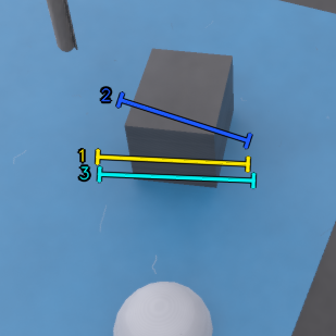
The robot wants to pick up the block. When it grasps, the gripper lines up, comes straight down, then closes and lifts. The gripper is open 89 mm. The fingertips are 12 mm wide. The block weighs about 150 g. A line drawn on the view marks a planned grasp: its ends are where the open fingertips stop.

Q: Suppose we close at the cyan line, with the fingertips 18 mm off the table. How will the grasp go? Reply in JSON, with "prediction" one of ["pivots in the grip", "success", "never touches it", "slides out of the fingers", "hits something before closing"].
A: {"prediction": "never touches it"}
